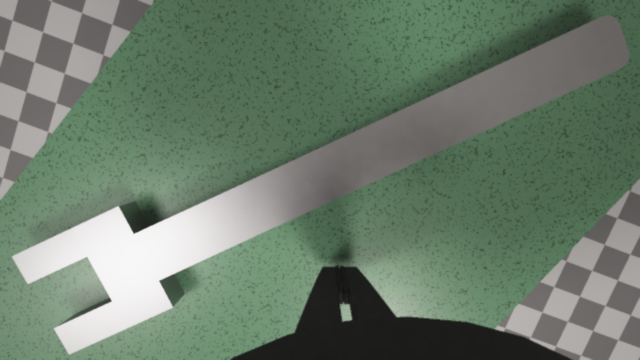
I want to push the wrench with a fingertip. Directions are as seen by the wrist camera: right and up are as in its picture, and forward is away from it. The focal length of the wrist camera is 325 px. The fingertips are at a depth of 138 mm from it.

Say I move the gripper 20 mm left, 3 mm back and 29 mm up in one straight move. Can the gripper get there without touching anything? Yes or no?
No
